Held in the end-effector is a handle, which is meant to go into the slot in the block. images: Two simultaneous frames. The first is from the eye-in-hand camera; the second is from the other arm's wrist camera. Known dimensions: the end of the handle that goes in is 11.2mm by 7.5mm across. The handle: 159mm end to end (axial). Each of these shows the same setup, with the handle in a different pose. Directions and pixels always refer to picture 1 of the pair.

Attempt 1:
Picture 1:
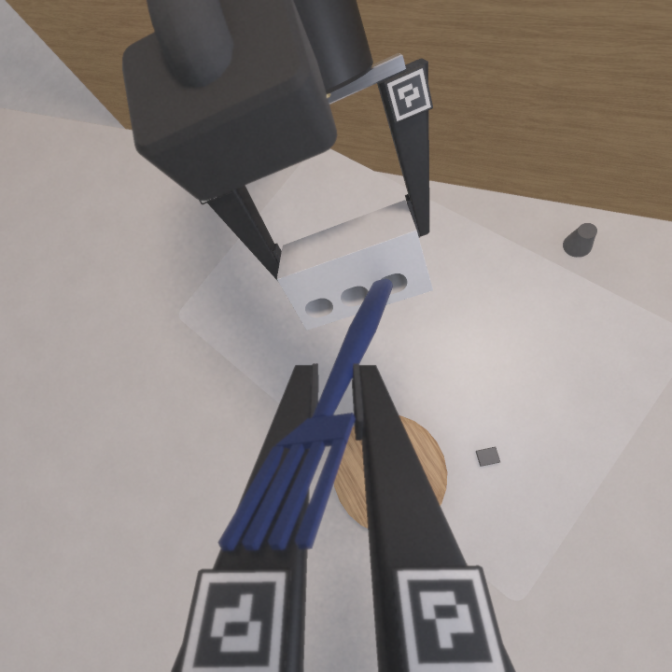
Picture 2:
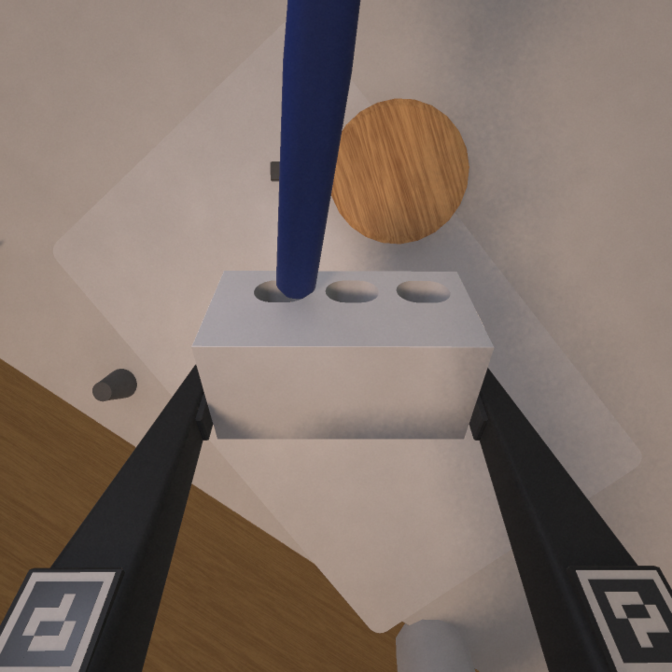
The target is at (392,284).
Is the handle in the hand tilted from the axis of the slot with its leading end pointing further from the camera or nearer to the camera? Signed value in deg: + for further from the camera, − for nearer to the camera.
20
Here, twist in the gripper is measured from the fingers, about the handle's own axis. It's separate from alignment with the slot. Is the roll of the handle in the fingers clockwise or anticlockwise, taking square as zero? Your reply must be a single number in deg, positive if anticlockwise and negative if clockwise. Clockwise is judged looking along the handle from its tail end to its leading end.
19
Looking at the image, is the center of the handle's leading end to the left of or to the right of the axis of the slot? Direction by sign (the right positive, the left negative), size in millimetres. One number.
-4.7

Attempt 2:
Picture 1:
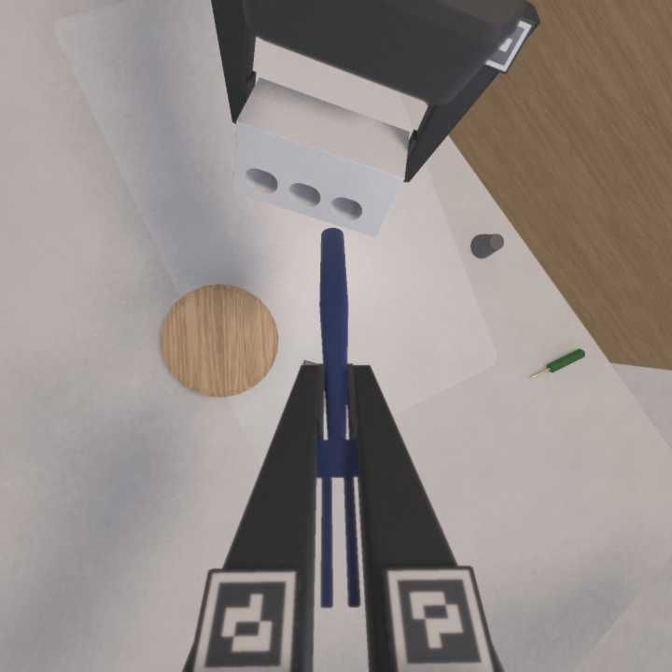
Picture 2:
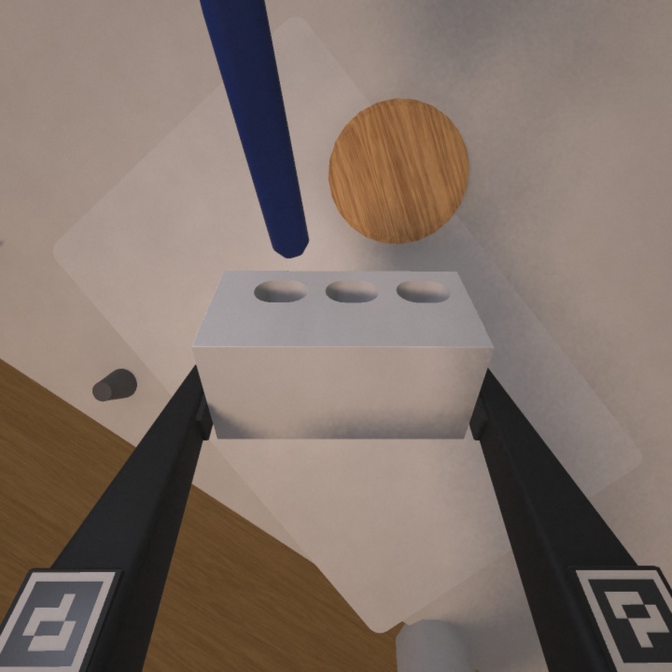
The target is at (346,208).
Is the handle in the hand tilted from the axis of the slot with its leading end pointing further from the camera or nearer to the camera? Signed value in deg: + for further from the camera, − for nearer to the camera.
18
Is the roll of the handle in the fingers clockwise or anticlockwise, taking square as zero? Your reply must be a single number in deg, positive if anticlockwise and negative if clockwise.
2
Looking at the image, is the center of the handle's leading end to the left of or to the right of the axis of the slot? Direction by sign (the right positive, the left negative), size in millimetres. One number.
-4.2

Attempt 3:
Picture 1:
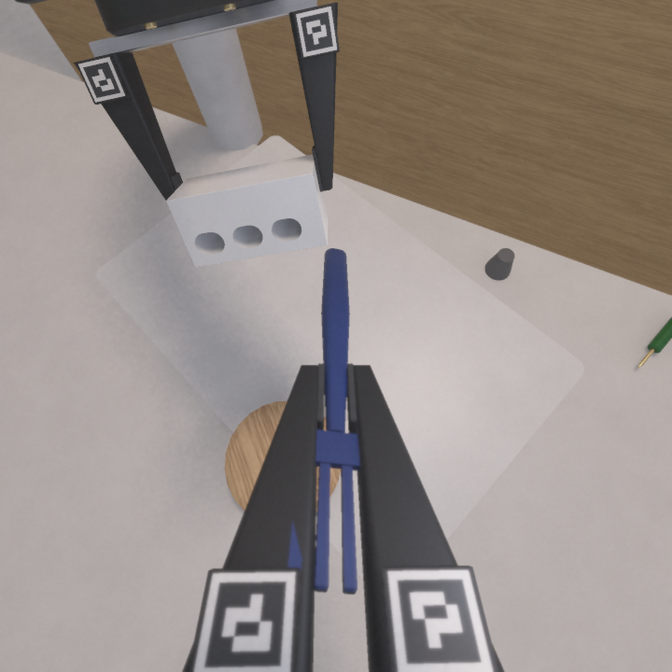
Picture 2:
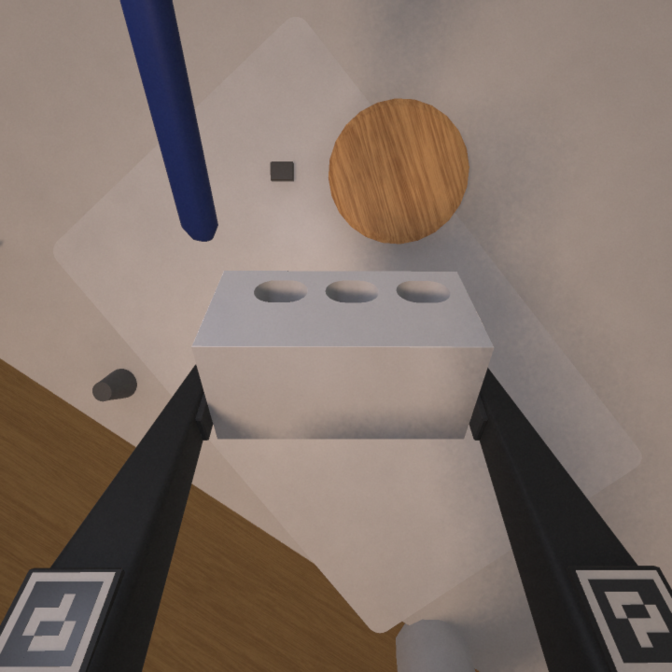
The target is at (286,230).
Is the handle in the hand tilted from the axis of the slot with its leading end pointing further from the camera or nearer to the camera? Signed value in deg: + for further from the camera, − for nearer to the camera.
3
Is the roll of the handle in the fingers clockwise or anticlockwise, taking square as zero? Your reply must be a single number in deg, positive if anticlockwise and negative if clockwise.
-9
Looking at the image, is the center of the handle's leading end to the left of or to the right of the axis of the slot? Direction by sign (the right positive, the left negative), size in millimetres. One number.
26.2

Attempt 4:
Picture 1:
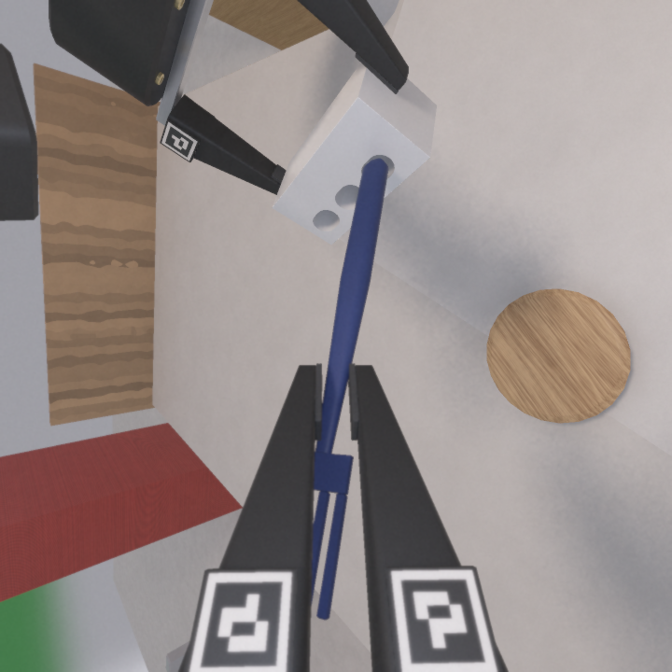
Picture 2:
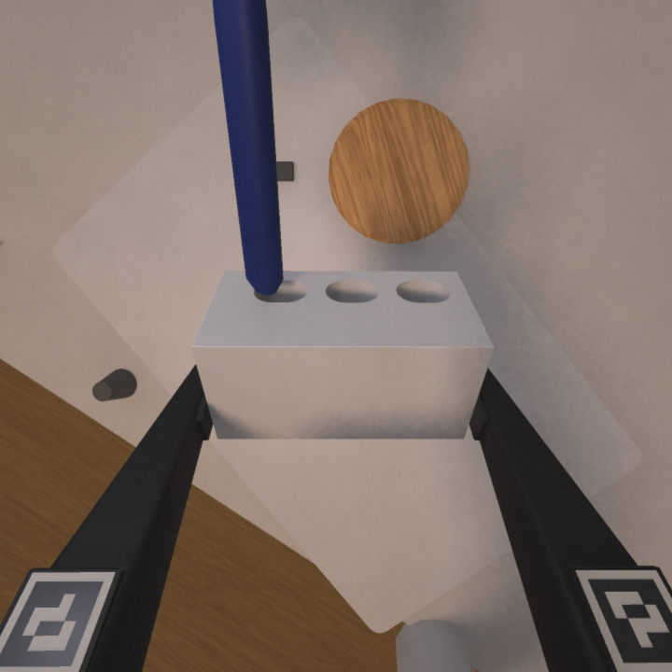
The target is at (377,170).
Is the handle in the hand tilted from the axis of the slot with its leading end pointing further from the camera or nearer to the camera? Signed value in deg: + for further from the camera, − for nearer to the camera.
-2
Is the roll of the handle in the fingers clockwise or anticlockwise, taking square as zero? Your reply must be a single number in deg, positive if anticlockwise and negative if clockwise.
28
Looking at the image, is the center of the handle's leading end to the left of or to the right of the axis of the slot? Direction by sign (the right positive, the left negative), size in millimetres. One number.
-1.0

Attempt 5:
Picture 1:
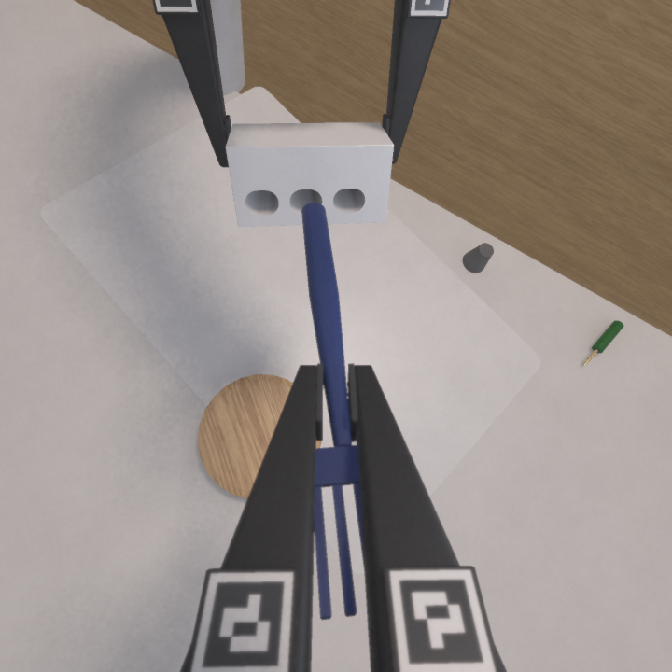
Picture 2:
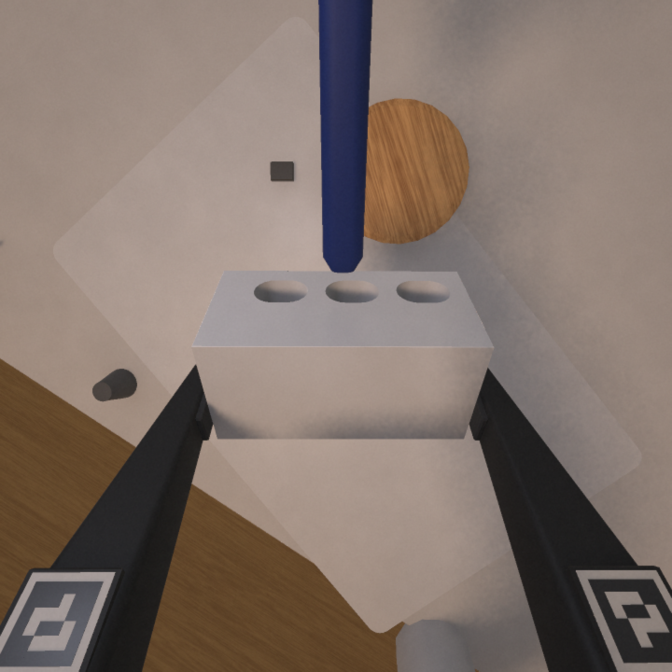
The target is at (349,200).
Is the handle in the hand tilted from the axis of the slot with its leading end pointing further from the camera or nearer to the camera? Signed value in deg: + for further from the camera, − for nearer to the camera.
-7
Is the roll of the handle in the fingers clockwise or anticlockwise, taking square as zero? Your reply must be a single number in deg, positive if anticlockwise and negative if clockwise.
-1
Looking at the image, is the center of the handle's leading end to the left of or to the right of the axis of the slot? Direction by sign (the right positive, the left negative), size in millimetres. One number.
-17.5
